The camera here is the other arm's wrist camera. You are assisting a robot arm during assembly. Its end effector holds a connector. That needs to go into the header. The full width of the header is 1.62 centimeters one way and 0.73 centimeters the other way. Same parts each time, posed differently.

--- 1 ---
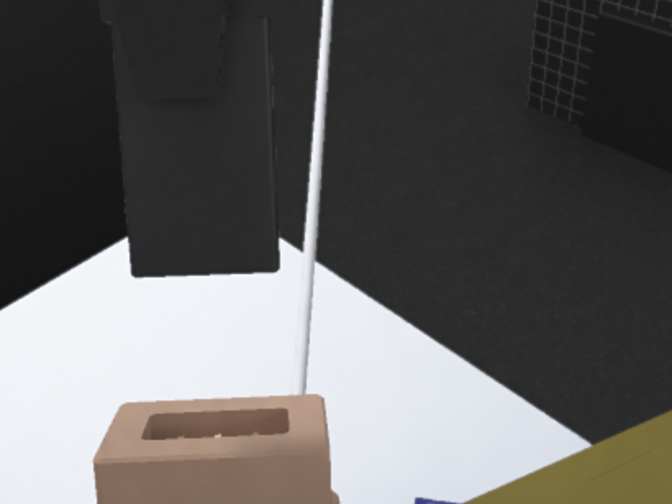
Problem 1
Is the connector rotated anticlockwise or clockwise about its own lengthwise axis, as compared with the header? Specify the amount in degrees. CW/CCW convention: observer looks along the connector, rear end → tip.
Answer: 0.0°

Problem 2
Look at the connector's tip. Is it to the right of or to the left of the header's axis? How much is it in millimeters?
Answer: 0.0 mm
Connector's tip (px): (208, 268)
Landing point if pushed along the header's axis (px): (217, 423)
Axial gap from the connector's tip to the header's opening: 18.0 mm

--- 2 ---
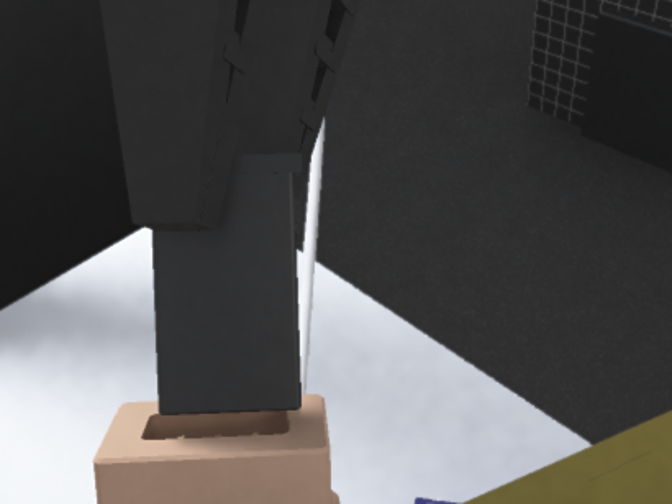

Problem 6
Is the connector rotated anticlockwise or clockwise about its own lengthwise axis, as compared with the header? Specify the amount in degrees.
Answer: 0.3° anticlockwise

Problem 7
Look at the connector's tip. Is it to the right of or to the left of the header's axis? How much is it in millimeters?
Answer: 1.8 mm right
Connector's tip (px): (232, 406)
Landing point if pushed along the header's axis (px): (233, 423)
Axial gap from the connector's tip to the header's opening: 2.1 mm

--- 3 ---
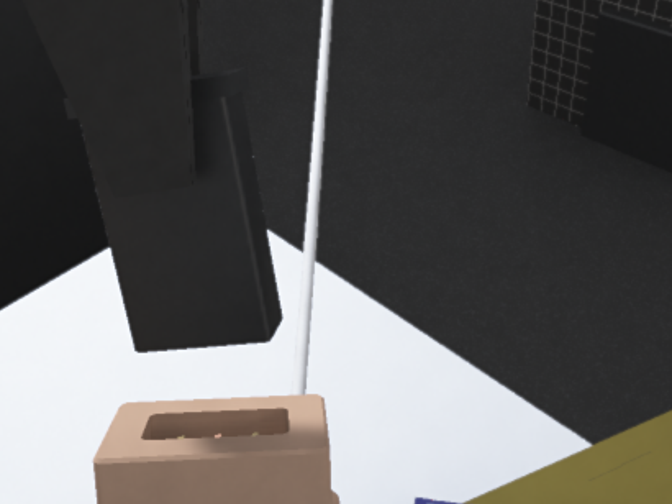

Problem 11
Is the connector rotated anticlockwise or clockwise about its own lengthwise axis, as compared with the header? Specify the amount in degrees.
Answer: 12.4° clockwise

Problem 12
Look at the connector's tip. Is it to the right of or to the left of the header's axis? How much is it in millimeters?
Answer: 0.2 mm left
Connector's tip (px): (210, 336)
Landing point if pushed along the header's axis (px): (215, 423)
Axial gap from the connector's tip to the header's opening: 10.3 mm

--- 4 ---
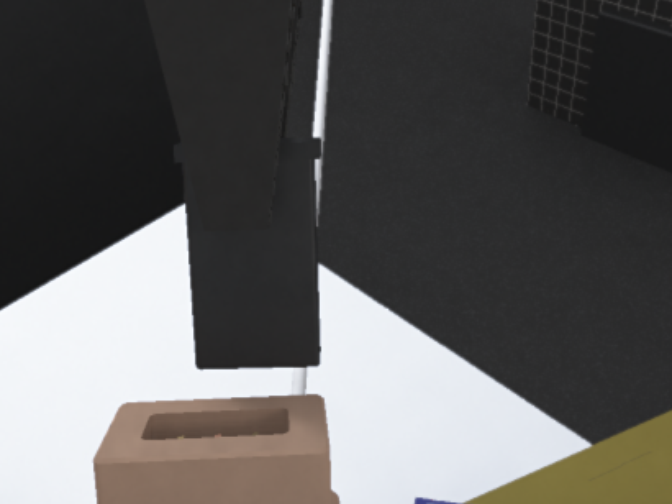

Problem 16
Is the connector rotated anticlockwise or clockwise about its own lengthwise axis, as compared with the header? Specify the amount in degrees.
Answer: 3.1° clockwise

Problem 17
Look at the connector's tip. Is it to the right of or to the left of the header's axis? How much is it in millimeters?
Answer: 5.5 mm right
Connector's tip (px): (259, 360)
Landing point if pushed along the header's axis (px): (260, 380)
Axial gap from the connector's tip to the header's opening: 2.7 mm

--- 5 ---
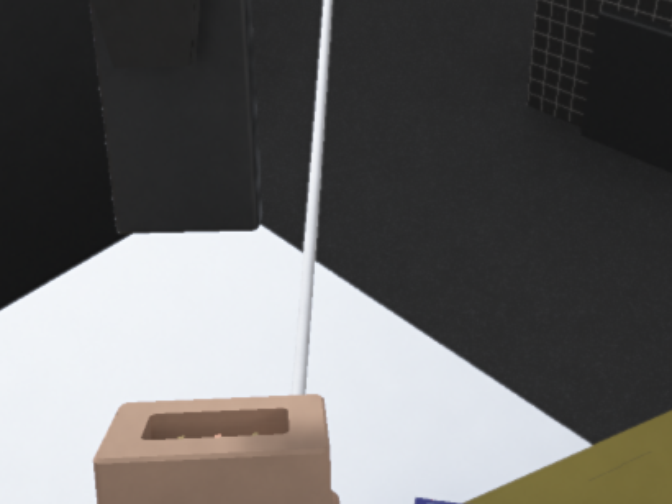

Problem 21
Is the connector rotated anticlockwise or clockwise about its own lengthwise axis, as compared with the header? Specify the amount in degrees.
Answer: 2.9° clockwise

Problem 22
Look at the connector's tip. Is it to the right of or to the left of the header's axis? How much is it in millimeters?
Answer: 1.5 mm left
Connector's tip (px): (191, 223)
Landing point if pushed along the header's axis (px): (203, 409)
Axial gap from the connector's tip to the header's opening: 22.2 mm

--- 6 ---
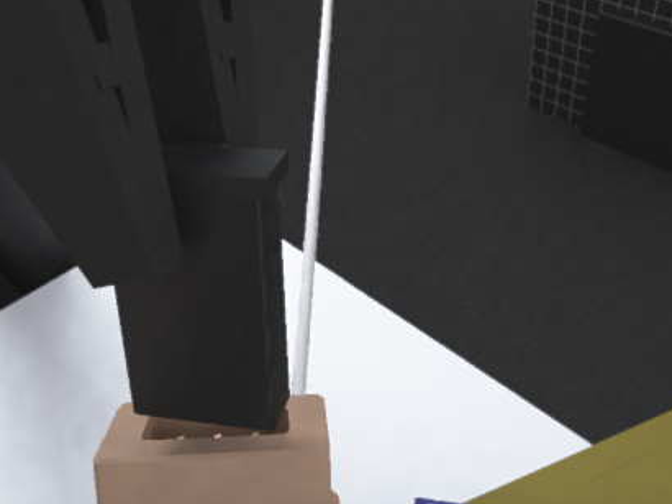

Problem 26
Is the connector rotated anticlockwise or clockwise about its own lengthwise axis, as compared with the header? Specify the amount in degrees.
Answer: 15.8° clockwise

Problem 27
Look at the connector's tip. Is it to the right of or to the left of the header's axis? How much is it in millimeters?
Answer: 0.4 mm left
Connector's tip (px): (212, 405)
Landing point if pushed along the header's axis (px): (214, 441)
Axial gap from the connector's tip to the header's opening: 4.1 mm

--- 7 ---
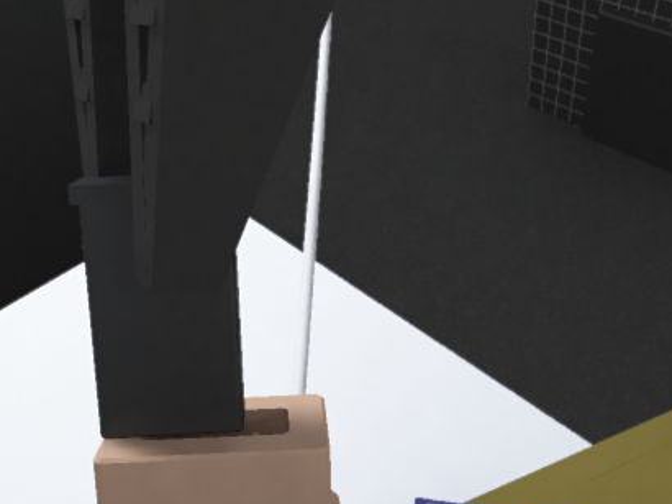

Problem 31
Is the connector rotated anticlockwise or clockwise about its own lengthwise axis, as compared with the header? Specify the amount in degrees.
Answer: 1.5° anticlockwise

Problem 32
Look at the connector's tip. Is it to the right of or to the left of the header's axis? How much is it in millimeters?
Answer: 4.7 mm left
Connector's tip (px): (175, 424)
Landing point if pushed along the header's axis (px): (175, 425)
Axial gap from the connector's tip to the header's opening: 0.1 mm

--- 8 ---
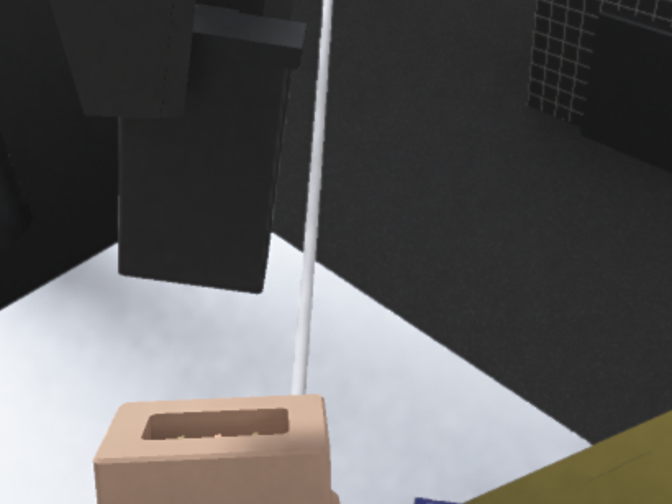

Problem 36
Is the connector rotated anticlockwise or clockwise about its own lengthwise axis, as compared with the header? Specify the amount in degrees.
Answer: 3.5° clockwise

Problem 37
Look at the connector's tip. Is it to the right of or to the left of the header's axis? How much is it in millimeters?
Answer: 1.4 mm left
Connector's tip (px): (194, 269)
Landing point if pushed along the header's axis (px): (204, 419)
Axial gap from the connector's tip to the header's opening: 17.6 mm
